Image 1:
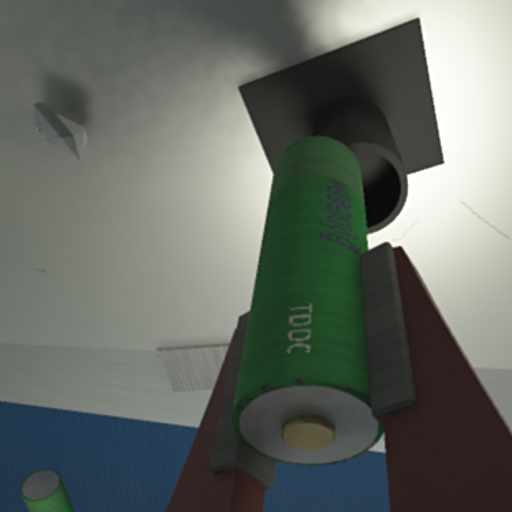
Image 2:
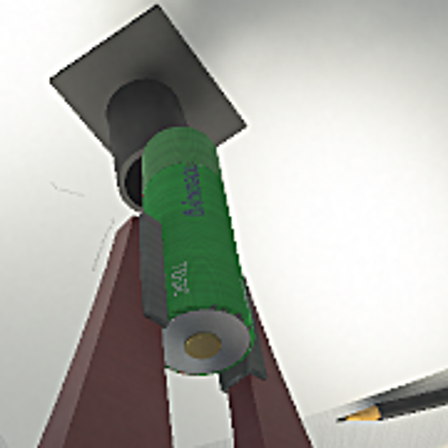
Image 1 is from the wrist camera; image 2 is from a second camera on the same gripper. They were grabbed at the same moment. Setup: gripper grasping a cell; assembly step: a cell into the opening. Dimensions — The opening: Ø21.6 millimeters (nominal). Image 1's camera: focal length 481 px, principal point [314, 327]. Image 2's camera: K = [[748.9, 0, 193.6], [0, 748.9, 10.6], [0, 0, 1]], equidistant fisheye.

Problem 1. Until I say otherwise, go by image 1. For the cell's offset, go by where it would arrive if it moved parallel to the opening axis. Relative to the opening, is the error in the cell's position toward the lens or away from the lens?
Toward the lens
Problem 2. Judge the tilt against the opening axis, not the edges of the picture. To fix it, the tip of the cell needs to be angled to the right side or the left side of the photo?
It needs to be angled to the left side.
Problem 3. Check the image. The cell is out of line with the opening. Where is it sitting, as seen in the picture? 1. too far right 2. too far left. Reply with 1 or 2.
2
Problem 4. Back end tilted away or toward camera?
away
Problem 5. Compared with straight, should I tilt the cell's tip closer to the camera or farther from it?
Farther from the camera.
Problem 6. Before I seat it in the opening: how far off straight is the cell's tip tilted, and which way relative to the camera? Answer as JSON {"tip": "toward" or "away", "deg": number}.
{"tip": "toward", "deg": 6}
